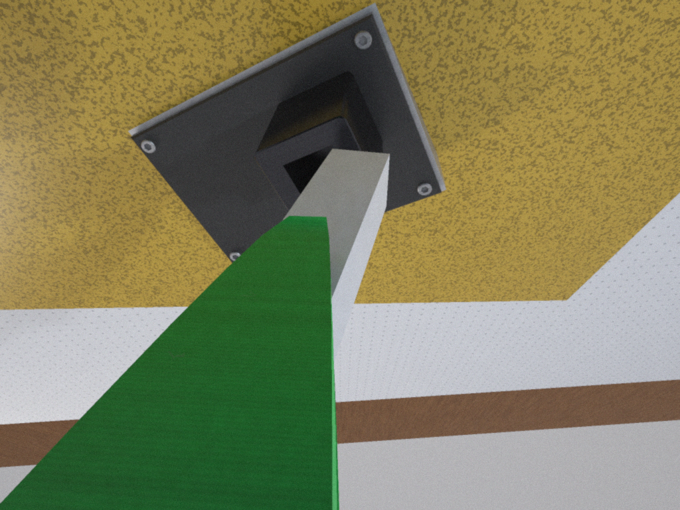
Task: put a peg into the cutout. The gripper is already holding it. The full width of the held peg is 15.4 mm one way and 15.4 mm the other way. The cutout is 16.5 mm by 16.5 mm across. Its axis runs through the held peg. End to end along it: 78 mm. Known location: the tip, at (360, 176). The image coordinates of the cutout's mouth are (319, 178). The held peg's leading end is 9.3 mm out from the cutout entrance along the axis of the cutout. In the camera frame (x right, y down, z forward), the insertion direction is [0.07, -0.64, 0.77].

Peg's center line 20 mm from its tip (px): (343, 211)
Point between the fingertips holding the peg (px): (313, 280)
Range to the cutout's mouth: 13.6 cm
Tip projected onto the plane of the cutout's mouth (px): (361, 160)
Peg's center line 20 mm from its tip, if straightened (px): (357, 218)

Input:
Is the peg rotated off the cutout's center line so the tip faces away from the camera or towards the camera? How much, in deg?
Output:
4° away

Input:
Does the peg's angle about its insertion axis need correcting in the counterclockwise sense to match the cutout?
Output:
Yes.

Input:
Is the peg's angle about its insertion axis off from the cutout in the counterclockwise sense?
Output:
No.

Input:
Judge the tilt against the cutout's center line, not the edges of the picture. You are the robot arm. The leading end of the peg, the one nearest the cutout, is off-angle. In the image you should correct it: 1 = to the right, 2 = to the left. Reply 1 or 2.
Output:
2

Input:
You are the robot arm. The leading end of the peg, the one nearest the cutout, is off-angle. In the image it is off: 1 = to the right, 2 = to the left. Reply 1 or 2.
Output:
1

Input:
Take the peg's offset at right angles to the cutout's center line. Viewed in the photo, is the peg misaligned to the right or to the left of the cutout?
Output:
Right

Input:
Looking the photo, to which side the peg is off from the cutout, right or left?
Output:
Right

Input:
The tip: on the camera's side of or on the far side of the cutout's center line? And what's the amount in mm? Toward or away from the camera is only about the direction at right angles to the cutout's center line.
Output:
7.7 mm to the camera's side
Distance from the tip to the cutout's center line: 13.9 mm
